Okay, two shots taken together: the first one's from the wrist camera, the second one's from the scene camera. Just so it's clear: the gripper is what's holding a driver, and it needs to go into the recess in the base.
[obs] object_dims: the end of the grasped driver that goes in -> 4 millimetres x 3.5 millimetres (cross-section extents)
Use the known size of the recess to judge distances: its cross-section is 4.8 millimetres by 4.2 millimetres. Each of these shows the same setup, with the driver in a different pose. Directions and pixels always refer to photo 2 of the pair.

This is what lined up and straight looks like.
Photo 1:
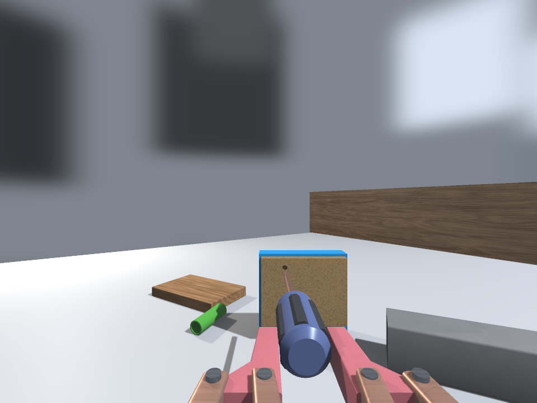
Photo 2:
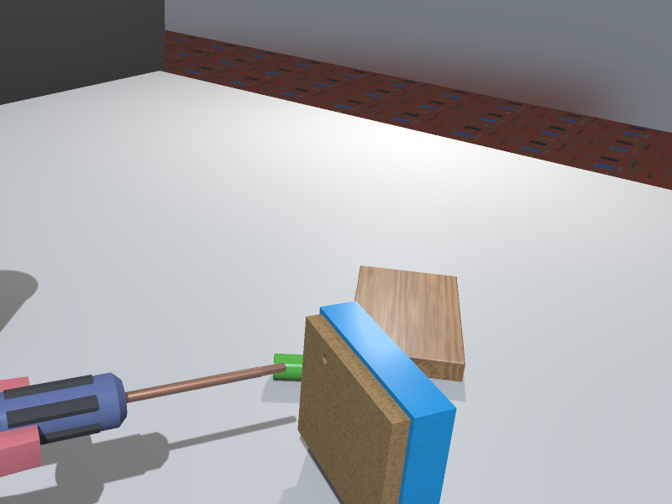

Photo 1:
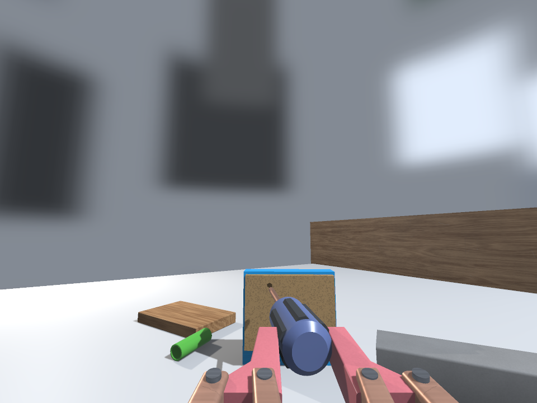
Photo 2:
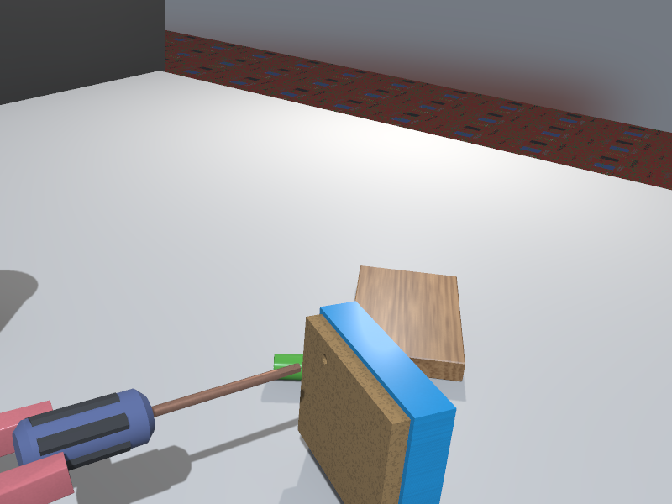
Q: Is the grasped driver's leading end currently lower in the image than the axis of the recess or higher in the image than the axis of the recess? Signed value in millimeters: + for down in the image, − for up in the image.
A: 1.3

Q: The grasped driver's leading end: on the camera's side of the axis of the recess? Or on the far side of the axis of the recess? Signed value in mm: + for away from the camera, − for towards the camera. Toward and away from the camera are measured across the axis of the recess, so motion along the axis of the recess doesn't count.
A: -0.6

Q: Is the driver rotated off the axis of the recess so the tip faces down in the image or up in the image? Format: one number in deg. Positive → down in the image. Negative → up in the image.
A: -5

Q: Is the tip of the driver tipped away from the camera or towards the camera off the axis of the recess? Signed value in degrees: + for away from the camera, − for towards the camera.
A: 7
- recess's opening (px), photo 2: (324, 359)
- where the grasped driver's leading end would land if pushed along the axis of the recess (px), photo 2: (325, 362)
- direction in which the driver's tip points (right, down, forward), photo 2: [0.83, -0.18, 0.53]
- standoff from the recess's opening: 11.8 mm

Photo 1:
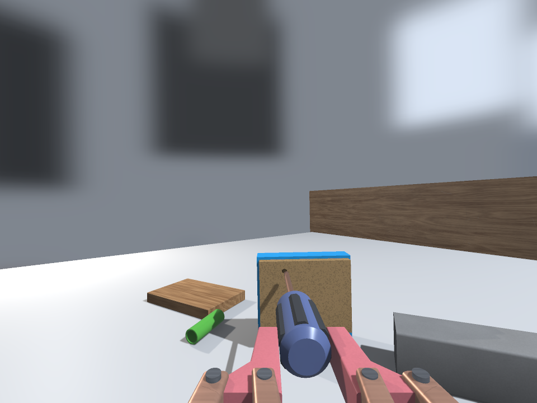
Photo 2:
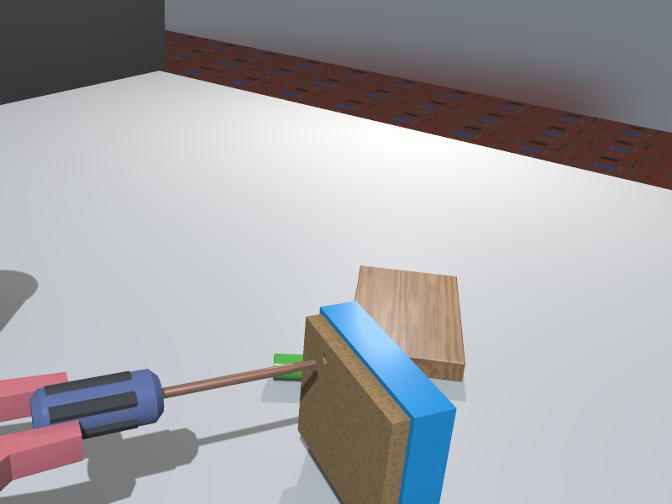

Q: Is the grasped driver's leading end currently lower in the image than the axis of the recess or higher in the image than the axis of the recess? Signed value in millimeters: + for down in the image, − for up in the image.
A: 1.0

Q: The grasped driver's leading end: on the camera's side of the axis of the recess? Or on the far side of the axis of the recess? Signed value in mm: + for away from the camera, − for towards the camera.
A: -0.7

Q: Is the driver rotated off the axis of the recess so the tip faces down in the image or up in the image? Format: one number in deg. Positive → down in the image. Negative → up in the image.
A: 0

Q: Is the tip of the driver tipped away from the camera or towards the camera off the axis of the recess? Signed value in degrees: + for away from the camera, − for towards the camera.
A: 0
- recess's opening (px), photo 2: (324, 359)
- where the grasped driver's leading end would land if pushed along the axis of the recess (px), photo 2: (325, 361)
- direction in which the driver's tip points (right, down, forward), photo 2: [0.90, -0.12, 0.41]
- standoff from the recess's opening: 4.7 mm

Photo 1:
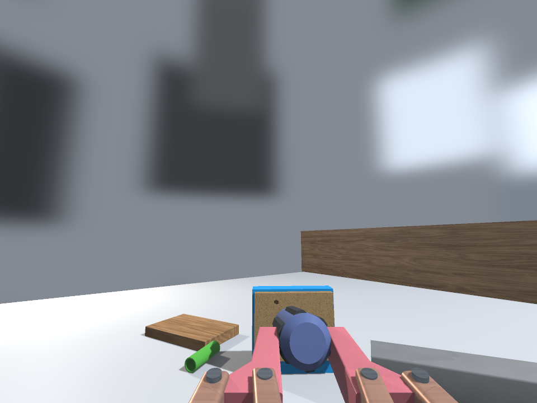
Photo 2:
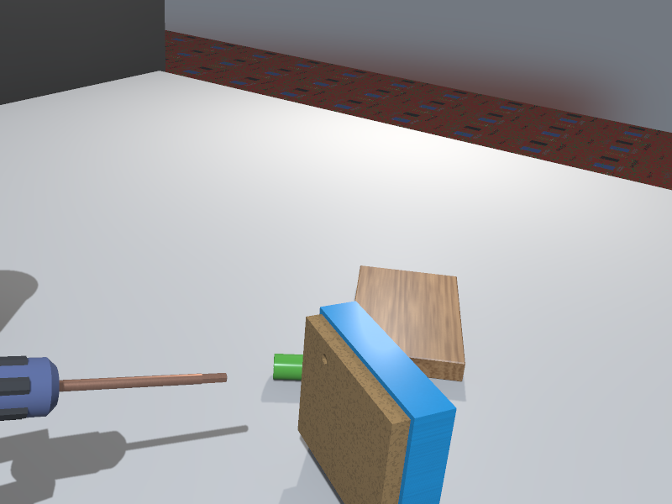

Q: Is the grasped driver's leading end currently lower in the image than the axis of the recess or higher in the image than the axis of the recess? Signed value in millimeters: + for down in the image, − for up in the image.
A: -0.3

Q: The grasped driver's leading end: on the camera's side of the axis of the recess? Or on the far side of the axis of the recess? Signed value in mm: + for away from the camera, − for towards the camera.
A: 1.2

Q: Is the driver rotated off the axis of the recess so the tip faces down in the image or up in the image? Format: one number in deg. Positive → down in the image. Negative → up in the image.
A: 7

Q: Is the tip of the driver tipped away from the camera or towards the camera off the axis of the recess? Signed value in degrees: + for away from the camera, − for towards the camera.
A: 8
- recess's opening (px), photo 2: (324, 359)
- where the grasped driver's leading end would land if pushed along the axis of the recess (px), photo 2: (323, 358)
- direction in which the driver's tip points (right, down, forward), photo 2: [0.85, 0.04, 0.52]
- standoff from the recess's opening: 41.5 mm

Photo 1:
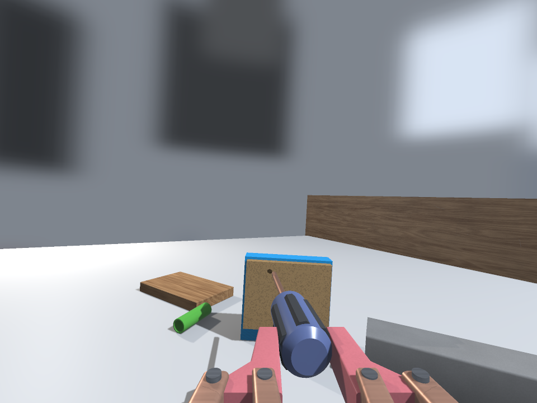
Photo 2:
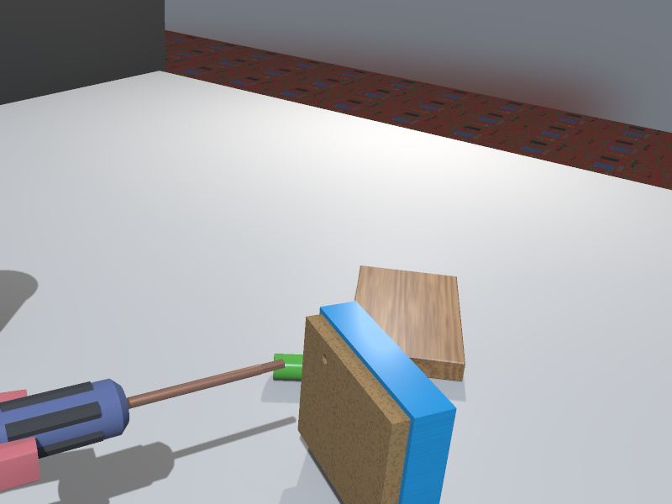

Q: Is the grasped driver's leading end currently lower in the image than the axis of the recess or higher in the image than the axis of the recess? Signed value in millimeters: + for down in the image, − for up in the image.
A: -1.5

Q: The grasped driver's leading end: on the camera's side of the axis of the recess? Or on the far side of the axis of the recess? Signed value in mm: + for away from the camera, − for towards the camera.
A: -4.9

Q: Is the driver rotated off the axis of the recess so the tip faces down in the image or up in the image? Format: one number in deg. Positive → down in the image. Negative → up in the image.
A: -3

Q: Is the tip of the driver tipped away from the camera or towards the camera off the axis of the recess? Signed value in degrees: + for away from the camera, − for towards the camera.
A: 5
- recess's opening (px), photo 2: (324, 359)
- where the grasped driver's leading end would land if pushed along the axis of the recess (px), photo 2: (328, 354)
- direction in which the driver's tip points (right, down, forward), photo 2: [0.85, -0.16, 0.50]
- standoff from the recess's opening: 19.6 mm

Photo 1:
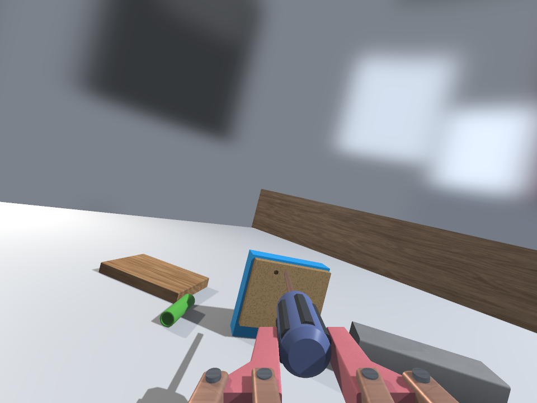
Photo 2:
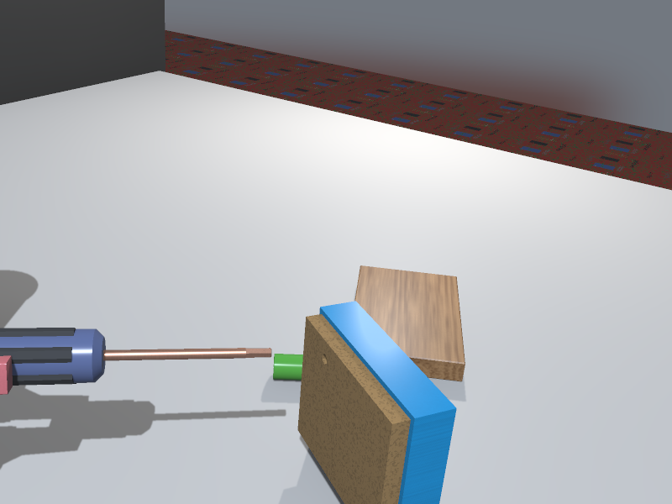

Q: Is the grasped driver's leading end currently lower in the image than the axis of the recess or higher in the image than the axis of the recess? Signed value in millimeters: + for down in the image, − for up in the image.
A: -6.5

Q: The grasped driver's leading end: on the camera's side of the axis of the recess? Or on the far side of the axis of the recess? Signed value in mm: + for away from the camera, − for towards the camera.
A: -4.1

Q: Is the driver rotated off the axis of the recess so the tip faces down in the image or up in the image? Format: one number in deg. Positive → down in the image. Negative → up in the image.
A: 10

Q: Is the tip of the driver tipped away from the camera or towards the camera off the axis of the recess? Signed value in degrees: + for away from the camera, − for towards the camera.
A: -12
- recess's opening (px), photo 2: (324, 359)
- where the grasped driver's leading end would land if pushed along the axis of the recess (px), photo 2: (325, 342)
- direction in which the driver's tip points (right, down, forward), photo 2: [0.98, 0.01, 0.19]
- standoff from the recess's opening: 23.3 mm
